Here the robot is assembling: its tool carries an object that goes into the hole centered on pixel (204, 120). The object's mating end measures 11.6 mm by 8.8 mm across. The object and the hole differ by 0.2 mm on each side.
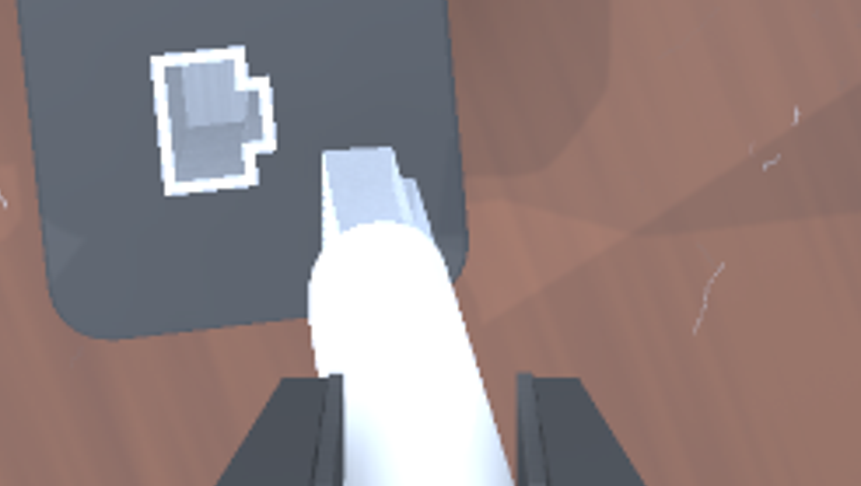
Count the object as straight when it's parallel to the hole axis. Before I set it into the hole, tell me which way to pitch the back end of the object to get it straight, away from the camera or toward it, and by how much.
Toward the camera by 5°
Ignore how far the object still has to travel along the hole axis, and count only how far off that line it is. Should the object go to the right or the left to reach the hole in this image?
The left
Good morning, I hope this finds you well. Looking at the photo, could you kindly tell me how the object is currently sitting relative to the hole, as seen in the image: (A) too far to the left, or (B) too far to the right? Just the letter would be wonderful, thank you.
B
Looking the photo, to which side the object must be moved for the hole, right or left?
Left
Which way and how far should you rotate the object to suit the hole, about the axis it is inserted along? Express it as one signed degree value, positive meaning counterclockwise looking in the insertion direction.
+5°
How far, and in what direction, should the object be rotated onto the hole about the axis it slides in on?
5 degrees counterclockwise
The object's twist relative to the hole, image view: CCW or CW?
CW
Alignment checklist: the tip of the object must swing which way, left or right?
right
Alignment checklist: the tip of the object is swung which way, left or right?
left
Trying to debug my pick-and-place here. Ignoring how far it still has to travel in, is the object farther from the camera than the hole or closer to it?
Farther
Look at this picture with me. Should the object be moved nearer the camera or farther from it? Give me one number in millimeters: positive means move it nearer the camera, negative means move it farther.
+3.3 mm
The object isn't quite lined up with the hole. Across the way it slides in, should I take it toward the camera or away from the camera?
toward
